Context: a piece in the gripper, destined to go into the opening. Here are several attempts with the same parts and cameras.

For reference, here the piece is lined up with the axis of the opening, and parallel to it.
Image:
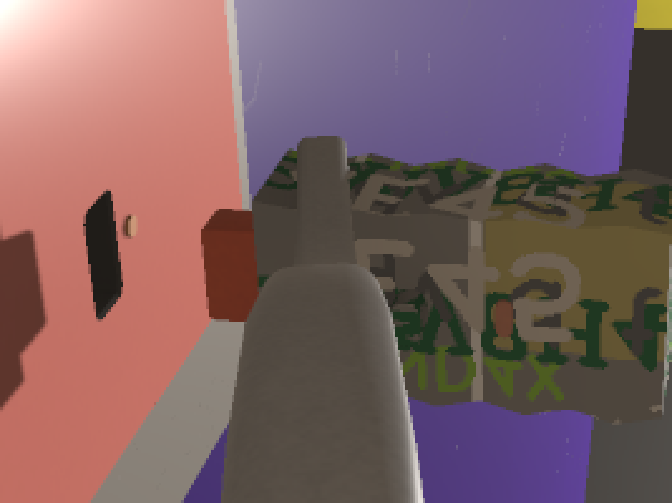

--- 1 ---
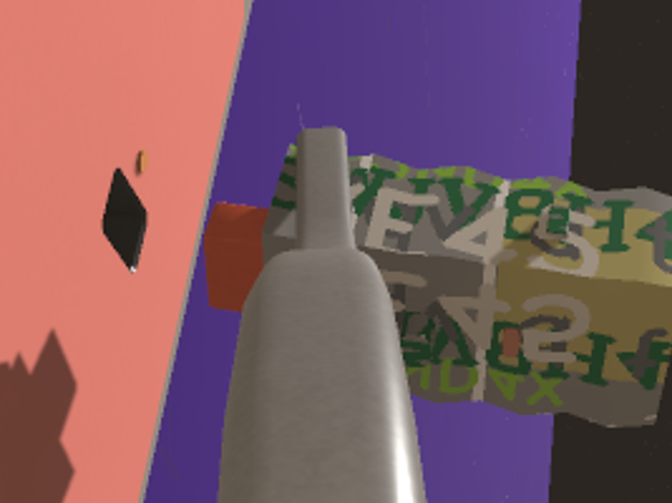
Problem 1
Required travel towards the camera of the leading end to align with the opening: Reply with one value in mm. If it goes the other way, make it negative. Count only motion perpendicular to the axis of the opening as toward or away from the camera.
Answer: -4.1

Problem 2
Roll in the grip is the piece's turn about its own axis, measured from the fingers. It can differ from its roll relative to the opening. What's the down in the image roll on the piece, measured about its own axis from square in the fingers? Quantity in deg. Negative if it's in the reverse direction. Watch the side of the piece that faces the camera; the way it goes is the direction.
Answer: +17

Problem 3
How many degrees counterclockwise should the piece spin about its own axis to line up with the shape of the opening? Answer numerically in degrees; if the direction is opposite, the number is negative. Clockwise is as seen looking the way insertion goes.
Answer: +22

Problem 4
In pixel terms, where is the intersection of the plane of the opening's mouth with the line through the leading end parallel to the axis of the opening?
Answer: (107, 245)

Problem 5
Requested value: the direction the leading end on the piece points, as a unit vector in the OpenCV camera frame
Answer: [-0.98, -0.13, 0.13]

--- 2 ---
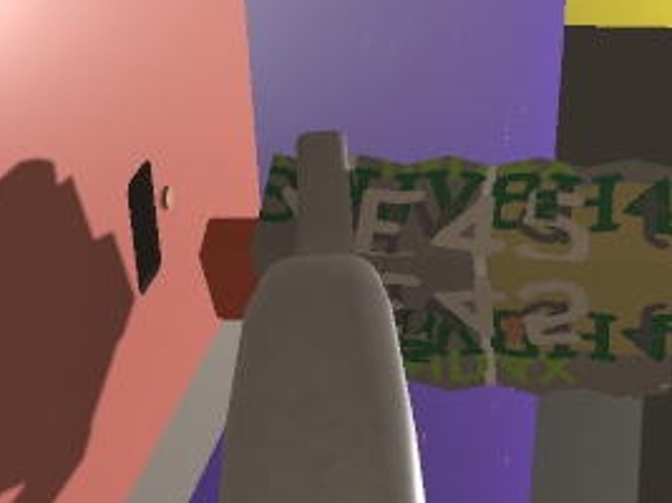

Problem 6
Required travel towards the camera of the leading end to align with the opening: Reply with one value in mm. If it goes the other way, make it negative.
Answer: +1.9

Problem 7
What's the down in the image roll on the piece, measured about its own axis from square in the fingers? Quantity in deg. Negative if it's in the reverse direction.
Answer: +22

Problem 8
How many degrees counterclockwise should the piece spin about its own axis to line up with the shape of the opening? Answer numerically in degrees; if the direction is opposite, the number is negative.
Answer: -22

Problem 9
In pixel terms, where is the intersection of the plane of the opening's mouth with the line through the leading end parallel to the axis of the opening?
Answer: (150, 265)

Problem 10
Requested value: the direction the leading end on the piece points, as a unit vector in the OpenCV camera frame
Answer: [-0.98, -0.03, 0.19]

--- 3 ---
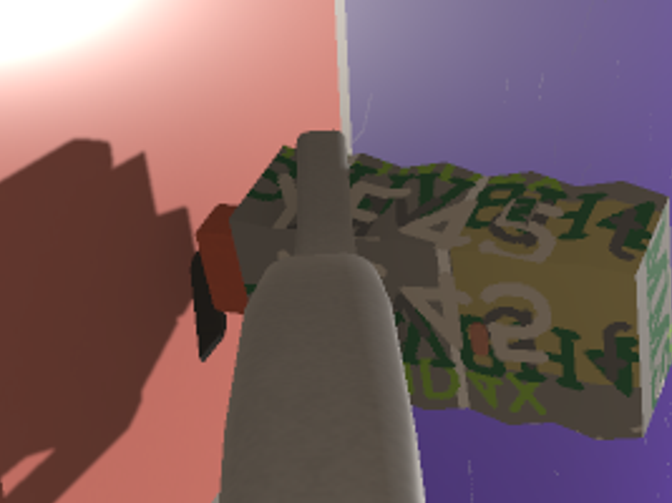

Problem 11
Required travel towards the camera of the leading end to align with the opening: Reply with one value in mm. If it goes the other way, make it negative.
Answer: -3.5

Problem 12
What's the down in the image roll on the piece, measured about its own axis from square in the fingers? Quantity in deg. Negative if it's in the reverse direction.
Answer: +12

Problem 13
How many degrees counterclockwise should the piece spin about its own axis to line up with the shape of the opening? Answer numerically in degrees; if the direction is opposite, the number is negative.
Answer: -12

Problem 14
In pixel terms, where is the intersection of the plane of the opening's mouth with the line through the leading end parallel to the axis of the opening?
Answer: (198, 255)

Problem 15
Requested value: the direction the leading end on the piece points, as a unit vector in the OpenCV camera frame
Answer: [-0.91, -0.13, 0.39]

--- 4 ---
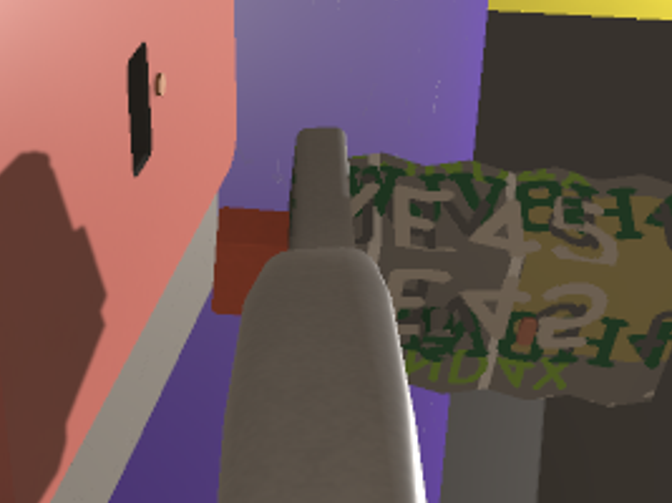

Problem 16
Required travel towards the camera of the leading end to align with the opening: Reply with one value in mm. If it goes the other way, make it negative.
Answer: -0.9

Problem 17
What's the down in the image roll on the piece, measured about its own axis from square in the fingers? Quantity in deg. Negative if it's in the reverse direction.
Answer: +19

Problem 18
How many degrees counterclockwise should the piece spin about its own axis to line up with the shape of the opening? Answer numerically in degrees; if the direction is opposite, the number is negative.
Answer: -18

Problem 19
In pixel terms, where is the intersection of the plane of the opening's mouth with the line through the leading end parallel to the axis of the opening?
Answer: (127, 253)

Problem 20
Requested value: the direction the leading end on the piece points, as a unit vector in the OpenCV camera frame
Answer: [-0.99, -0.08, -0.07]

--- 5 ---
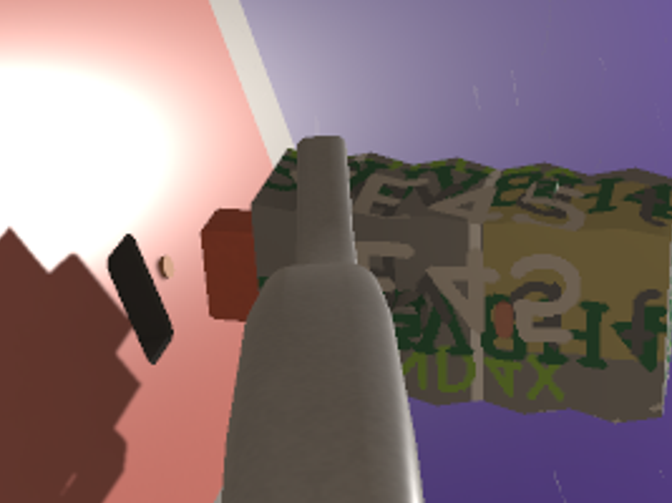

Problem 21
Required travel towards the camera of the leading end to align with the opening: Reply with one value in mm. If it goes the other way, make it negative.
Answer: +1.9

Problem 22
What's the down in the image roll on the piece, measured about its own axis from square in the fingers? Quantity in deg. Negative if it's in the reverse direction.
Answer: +2

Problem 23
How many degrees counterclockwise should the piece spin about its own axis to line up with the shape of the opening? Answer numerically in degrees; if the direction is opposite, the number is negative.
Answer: -2

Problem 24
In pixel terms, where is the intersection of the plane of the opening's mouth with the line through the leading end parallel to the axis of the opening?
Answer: (147, 277)

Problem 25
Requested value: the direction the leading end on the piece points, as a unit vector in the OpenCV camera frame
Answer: [-0.97, -0.08, 0.25]

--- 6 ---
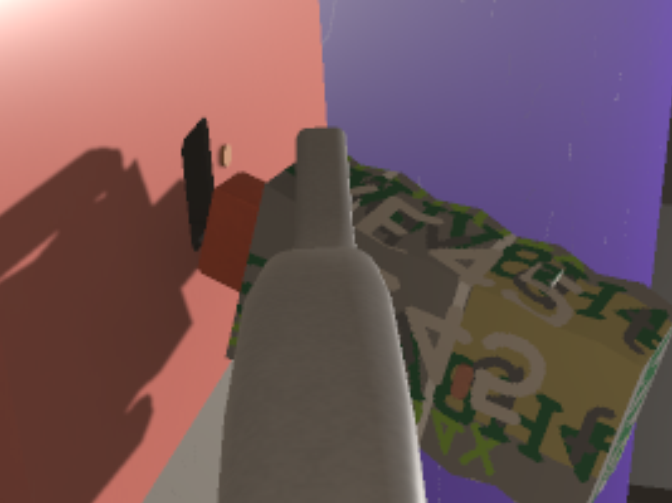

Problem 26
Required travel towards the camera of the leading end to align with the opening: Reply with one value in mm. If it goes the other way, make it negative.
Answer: +0.6

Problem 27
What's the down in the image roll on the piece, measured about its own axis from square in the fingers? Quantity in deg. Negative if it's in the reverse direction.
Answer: -2

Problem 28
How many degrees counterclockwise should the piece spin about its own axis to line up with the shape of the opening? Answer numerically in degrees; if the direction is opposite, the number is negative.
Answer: +2

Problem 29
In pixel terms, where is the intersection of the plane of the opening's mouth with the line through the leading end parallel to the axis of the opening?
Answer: (199, 219)

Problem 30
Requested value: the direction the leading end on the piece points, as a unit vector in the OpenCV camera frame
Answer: [-0.86, -0.42, 0.28]
